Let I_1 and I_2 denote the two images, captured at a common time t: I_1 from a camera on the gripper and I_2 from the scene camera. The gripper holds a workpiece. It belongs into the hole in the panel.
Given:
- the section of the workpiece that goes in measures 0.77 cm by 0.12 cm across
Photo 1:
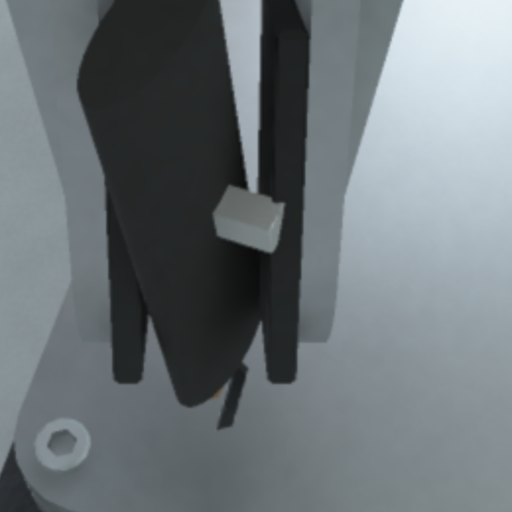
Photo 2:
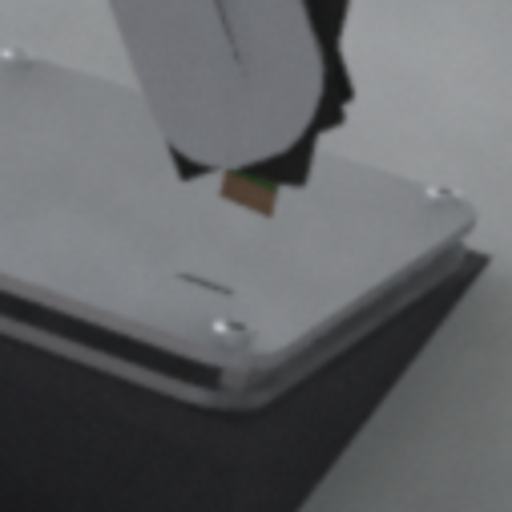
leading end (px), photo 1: (227, 367)
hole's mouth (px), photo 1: (233, 394)
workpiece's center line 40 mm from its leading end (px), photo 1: (151, 36)
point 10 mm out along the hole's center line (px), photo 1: (234, 346)
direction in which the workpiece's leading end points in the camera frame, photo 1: [0.13, 0.56, 0.82]
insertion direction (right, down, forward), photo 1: [0.02, 0.53, 0.85]
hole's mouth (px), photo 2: (206, 284)
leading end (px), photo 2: (248, 206)
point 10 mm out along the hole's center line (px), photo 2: (227, 206)
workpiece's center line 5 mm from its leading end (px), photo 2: (256, 167)
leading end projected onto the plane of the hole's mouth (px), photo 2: (225, 290)
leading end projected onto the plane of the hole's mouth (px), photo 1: (227, 417)

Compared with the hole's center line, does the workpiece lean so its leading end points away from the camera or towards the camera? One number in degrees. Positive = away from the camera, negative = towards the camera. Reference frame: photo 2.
6.1

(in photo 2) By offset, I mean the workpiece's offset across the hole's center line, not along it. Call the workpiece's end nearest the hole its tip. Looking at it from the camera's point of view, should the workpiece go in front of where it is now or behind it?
behind

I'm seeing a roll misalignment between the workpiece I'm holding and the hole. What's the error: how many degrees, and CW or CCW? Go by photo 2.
10.0° CW

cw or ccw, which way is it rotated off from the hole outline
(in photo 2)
cw
